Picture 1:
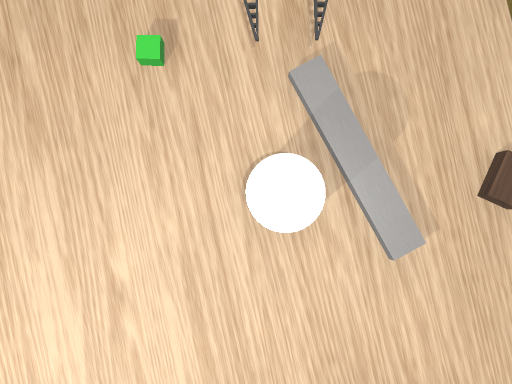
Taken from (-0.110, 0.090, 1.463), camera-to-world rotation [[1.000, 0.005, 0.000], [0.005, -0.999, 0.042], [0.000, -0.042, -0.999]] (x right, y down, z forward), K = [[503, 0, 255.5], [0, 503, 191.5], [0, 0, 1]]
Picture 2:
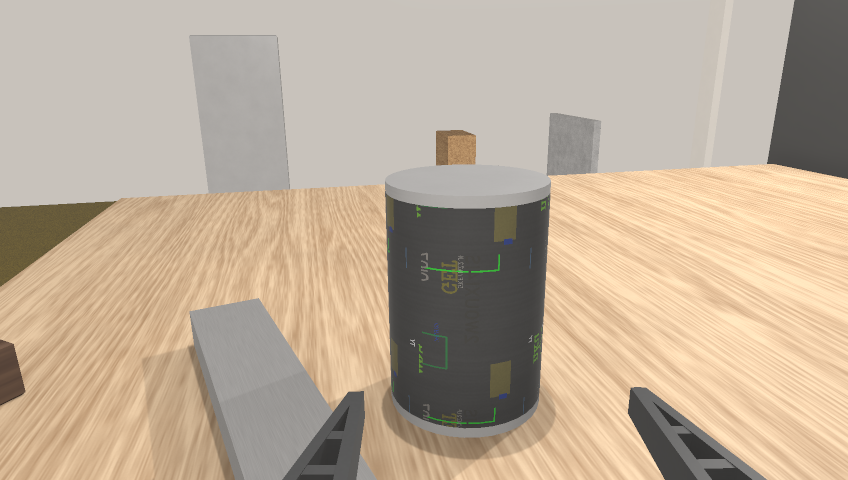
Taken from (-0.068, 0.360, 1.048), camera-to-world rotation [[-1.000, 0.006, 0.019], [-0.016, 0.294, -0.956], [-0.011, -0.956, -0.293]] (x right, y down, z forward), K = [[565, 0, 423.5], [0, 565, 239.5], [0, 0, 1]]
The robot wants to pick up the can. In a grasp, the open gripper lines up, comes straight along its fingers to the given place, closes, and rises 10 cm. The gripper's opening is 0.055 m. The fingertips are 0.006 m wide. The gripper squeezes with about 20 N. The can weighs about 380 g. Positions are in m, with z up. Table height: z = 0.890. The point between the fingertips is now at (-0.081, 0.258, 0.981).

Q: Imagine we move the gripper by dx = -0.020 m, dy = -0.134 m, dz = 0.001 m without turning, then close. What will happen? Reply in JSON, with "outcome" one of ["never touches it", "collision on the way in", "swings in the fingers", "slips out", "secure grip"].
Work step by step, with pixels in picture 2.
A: Open fingertips: (446, 225) and (573, 223)
Their height above the table: 0.092 m
Way in: a finger hits the can at (448, 230).
Answer: {"outcome": "collision on the way in"}

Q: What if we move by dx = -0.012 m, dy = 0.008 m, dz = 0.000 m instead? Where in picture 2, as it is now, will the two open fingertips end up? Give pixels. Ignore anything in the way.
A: (423, 428) and (706, 424)

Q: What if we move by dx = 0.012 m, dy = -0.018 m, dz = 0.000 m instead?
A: (323, 360) and (553, 357)
